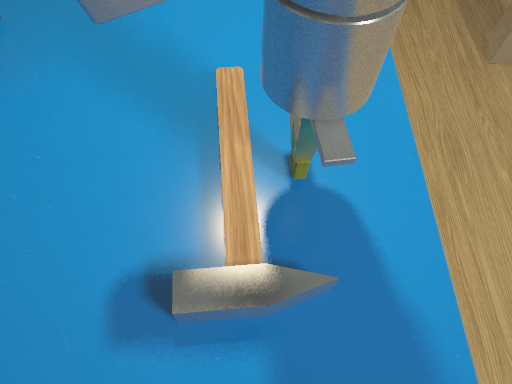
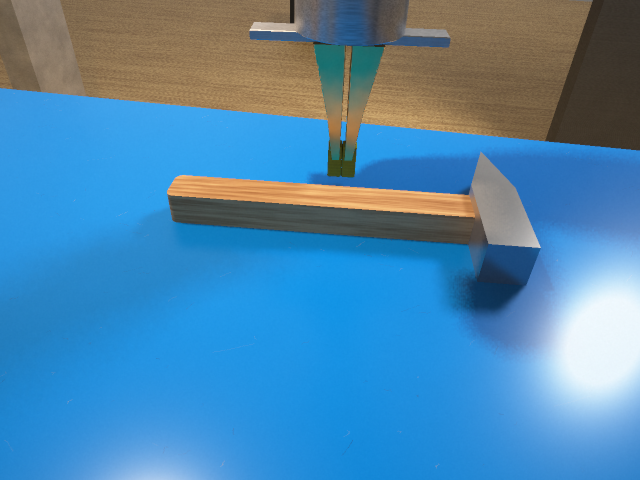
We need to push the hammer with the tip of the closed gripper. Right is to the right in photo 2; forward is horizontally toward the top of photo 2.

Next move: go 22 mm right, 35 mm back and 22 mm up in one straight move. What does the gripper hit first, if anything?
Nothing
